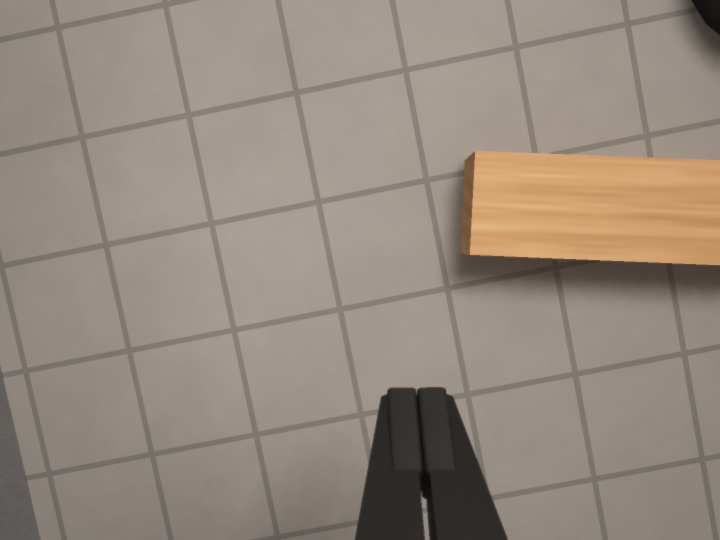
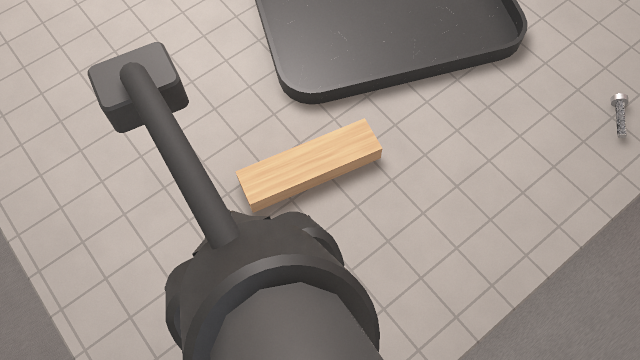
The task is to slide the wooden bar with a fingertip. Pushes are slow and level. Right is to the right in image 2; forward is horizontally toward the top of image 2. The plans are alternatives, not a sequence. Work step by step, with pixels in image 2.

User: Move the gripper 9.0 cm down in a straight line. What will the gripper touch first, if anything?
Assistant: Path of the gripper's tip: (224, 219) to (242, 255)
Height above the table: 8.6 cm to -0.4 cm
After 8.4 cm, a finger hits the table at (245, 258).
Answer: The table

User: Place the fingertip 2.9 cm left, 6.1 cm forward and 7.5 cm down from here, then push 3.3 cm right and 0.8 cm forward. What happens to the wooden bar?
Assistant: Center of mass: (309, 164)
Path: (213, 186) to (249, 178)
Looking along the push, its line passes 0.1 cm right of the center of mass.
That leaves almost no lever to turn it.
Answer: It slides along with almost no turn.

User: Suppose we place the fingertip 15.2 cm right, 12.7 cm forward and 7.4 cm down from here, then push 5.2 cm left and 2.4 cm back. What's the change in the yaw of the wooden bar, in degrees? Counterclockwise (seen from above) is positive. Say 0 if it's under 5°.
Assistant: Center of mass: (309, 164)
Path: (406, 122) to (353, 145)
The line of the push goes through the center of mass.
That leaves almost no lever to turn it.
Answer: 0

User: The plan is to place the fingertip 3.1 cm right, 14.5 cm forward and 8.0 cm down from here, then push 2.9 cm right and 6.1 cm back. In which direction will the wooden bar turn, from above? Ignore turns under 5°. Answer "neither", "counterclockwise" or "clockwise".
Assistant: Center of mass: (309, 164)
Path: (281, 111) to (310, 166)
The line of the push goes through the center of mass.
That leaves almost no lever to turn it.
Answer: neither

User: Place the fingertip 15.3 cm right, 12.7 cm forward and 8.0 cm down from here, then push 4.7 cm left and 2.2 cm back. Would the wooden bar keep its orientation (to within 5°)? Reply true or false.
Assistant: Center of mass: (309, 164)
Path: (406, 125) to (359, 145)
The line of the push goes through the center of mass.
That leaves almost no lever to turn it.
Answer: true
